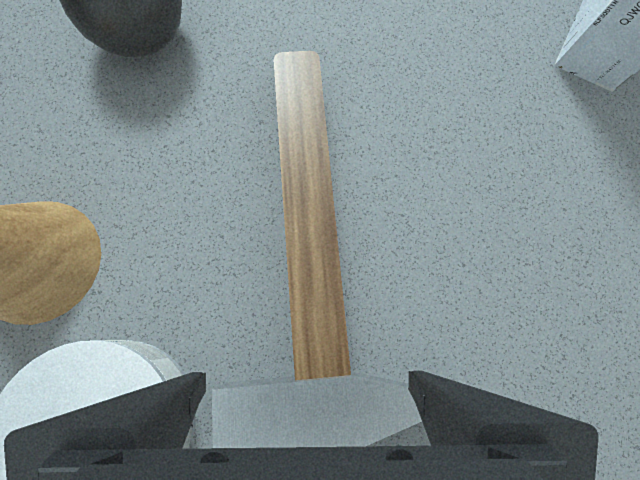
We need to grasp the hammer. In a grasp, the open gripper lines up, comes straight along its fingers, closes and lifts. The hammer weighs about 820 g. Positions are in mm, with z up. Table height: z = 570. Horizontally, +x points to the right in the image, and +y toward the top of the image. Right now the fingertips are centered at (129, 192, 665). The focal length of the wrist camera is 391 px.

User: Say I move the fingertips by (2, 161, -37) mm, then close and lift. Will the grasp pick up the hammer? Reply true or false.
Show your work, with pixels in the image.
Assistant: Open fingertips: (250, 44) and (377, 46)
Their height above the table: 58 mm
Way in: clear.
Between the pads: nothing. They close 35 mm short of it.
Answer: false
